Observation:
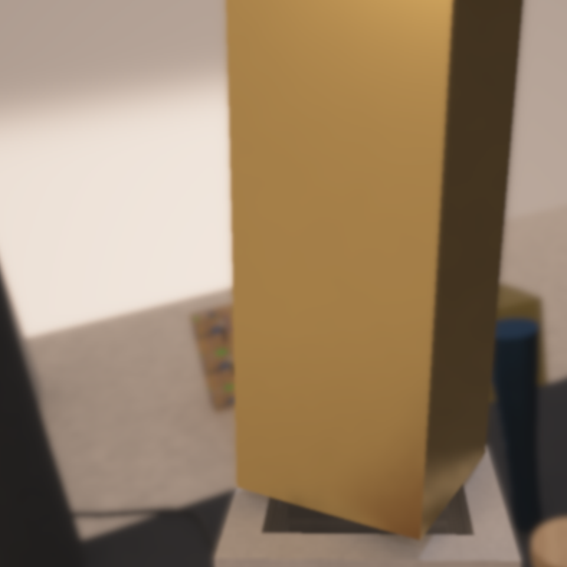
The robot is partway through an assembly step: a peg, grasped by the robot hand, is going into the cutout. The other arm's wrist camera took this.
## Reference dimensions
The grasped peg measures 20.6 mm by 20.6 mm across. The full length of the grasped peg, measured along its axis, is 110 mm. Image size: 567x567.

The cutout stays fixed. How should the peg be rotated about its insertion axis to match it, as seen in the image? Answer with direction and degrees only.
counterclockwise 26 degrees

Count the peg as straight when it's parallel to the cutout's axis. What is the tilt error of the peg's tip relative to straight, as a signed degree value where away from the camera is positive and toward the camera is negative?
-4°

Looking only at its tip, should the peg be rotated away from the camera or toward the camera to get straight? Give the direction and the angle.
Away from the camera, 4°
